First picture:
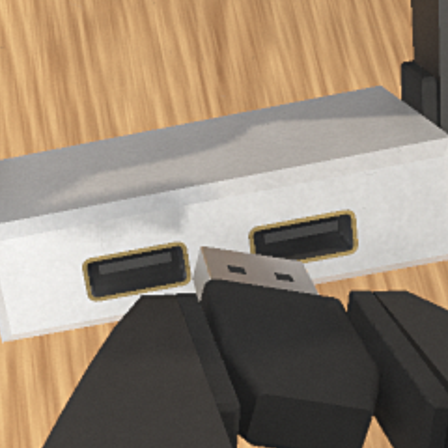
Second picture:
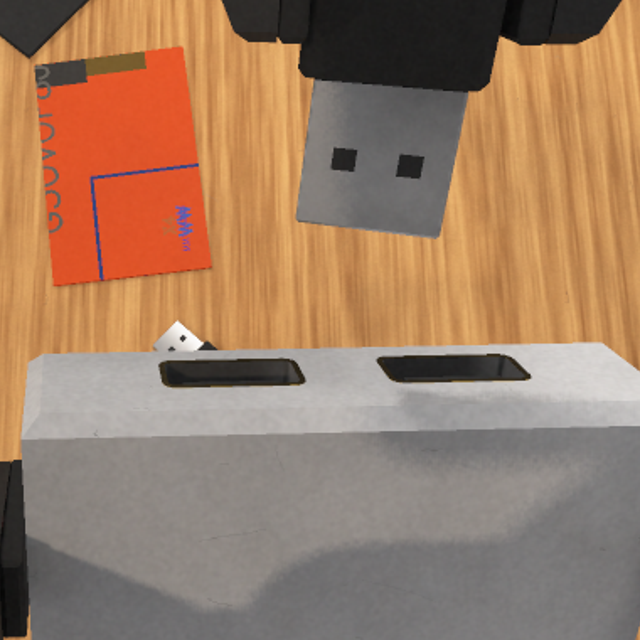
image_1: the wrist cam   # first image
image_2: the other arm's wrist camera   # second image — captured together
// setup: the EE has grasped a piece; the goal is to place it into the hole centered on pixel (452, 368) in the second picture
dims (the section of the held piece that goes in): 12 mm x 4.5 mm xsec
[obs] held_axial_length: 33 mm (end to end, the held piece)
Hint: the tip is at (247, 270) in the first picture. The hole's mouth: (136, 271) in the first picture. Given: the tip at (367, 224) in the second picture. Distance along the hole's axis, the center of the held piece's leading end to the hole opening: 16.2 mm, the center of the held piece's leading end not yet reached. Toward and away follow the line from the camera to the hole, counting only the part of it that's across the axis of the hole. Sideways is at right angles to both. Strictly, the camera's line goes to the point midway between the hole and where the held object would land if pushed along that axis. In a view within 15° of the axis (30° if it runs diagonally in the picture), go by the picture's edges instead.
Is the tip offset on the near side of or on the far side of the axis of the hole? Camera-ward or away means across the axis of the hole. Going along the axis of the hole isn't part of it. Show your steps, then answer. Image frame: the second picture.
The second picture: tip at (367, 224), hole at (452, 368)
The first picture: tip at (247, 270), hole at (136, 271)
Let g be the gap along the axis, d the offset away from the second picture's camera, and s the offset to the right in the second picture
s ≈ -9.2 mm
In the second picture it looks 11.3 mm out along the axis: 0.92 g + 0.38 d + 0.02 s = 11.3
In the first picture it looks 3.2 mm out along the axis: 0.42 g + 0.82 d - 0.4 s = 3.2
Solving: g = 16.1 mm, d = -8.9 mm
Answer: near side

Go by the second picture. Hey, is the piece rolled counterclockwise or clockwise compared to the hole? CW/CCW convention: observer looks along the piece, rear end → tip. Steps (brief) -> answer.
Across its tip, its midline runs from (297, 216) to (439, 233)
Matched to the hole, that would run from (298, 222) to (435, 226)
So it's rolled about 20° clockwise
Answer: clockwise

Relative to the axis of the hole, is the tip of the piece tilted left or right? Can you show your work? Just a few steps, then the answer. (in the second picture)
Tip at (367, 224)
10 mm back along its center line: (387, 105)
If it were straight, that would be at (381, 104)
The difference has a component of 5.9 px right
At about 12.62 px/mm, that's 5.9 / 12.62 = 0.5 mm
Its rear end leans asin(0.5 / 10) = 3° that way, so its tip points left
Answer: left

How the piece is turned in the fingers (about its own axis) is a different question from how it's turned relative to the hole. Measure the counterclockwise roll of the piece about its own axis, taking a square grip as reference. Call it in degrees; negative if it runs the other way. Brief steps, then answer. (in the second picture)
Across its tip, its midline runs from (297, 216) to (439, 233)
Square in the fingers, that would run from (297, 218) to (438, 230)
So it's rolled about 10° clockwise
Answer: -10

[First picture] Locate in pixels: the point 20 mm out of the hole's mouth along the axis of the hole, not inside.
(156, 343)

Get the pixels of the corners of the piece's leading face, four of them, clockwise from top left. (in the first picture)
(200, 244), (303, 261), (293, 296), (191, 279)

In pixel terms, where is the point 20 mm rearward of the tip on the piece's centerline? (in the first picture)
(280, 355)

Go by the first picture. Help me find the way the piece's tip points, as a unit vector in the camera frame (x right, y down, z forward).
[0.04, -0.37, 0.93]

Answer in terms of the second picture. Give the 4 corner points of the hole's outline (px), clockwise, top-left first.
(380, 359), (504, 356), (527, 378), (396, 380)

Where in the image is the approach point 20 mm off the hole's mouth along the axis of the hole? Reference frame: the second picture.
(486, 165)

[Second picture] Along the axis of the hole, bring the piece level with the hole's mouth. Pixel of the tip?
(347, 392)

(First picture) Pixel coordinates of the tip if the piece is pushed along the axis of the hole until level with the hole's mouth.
(220, 219)
